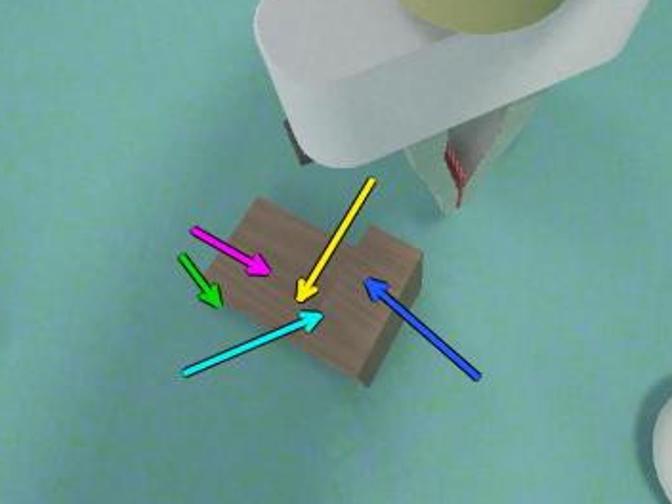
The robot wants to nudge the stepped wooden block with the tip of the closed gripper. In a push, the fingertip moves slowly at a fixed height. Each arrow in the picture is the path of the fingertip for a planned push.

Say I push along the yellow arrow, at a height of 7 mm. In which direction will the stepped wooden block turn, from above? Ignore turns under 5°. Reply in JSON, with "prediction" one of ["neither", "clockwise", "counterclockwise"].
{"prediction": "counterclockwise"}
